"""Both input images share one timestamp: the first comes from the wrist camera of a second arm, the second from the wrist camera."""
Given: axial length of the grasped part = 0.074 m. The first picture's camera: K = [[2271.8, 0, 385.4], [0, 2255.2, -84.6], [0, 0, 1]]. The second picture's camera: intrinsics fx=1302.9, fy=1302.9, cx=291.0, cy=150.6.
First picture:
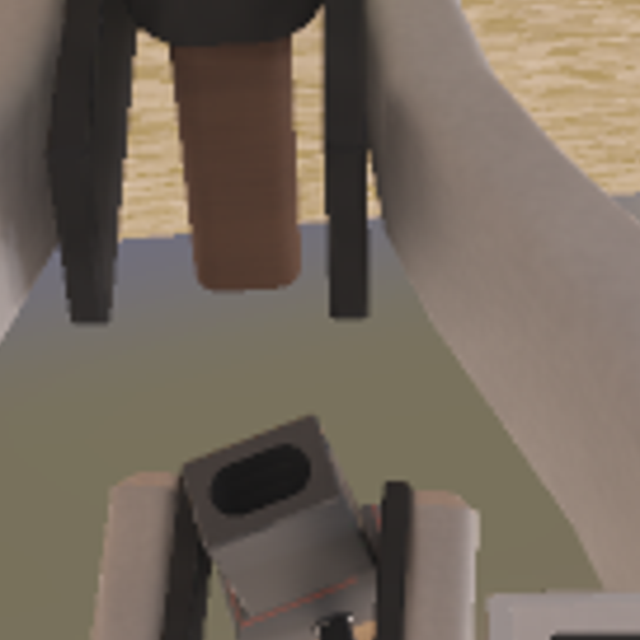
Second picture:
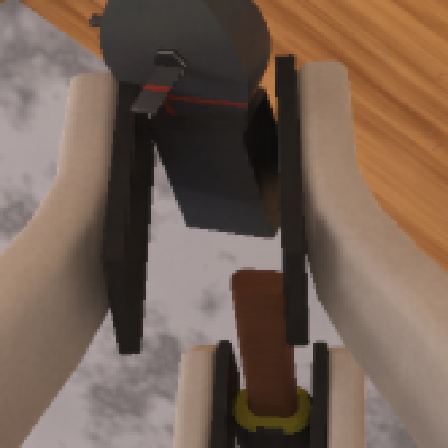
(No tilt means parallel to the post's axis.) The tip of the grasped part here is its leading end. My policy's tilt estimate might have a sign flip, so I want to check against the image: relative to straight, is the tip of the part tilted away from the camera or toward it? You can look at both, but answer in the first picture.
The tip is tilted toward the camera.
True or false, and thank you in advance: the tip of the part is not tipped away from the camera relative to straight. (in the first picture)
True
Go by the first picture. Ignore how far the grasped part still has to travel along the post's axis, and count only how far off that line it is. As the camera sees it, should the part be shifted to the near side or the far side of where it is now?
the far side
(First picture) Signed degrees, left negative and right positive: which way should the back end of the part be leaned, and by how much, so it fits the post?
-10°
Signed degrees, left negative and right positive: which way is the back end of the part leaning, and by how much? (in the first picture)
+10°
